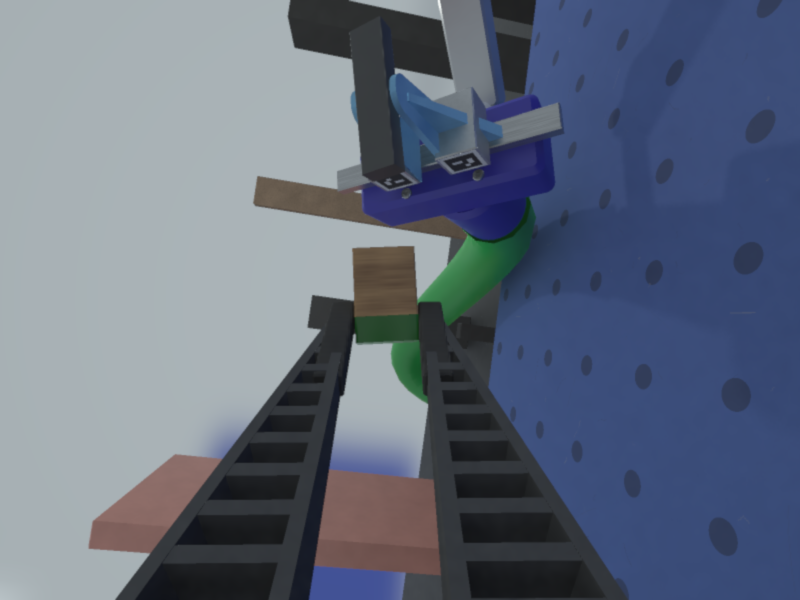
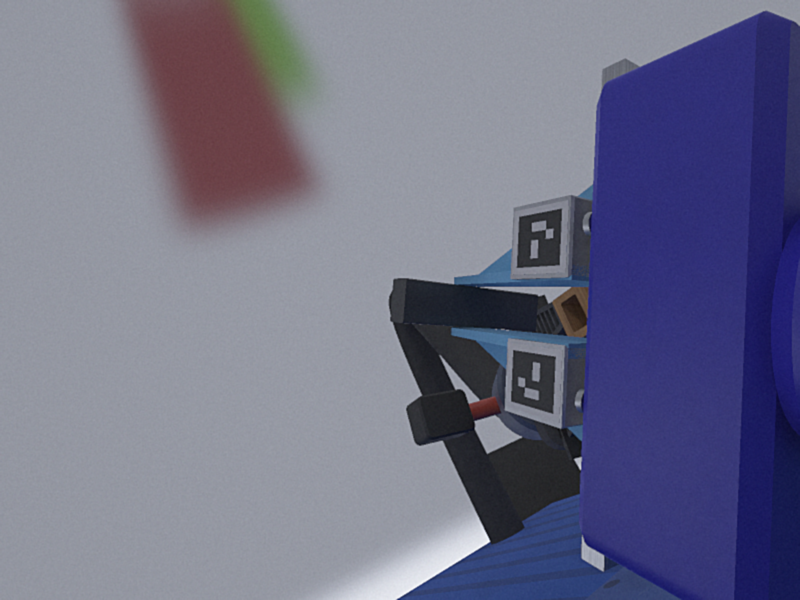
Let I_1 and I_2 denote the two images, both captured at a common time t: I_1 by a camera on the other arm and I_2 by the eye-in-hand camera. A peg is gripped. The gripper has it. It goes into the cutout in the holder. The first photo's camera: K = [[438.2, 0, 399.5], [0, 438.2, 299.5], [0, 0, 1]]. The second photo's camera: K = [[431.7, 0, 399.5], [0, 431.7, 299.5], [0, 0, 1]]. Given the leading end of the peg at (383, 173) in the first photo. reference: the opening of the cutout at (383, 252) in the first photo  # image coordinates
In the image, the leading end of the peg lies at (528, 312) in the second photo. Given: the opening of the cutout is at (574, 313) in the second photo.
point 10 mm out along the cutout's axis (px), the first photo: (381, 221)
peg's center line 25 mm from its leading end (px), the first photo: (377, 102)
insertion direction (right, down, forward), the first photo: [0.05, 0.99, -0.14]
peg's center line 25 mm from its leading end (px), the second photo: (471, 307)
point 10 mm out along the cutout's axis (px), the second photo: (556, 312)
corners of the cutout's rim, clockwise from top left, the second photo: (560, 303), (575, 293), (589, 323), (573, 332)
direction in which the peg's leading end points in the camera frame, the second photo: [0.87, 0.08, 0.49]
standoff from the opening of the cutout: 26.9 mm
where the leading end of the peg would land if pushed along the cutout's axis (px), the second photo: (579, 314)
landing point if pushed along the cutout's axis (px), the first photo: (387, 253)
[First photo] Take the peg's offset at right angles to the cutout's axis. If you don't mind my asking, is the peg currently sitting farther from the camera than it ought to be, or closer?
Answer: farther
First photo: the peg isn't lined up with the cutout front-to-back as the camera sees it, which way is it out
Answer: back, away from the camera
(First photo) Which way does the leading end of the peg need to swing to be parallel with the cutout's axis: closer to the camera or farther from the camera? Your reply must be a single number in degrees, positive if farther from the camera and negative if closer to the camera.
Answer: 0
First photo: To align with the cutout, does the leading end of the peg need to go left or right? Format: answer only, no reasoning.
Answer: left
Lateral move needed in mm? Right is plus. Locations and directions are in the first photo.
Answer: -1.4 mm
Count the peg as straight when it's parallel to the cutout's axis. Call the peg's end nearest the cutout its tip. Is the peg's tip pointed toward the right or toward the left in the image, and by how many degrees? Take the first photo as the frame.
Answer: Toward the right, 3°
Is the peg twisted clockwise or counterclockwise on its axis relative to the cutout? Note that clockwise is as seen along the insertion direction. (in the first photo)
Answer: clockwise
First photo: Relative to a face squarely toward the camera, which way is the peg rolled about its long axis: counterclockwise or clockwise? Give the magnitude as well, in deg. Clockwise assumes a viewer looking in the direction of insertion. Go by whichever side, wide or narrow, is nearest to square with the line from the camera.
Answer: 29° clockwise
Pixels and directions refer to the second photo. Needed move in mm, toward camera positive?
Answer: -2.0 mm
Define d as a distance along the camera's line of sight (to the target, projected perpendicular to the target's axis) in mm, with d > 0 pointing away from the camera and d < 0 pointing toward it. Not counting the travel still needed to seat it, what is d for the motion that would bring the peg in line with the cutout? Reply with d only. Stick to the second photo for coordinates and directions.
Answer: 2.0
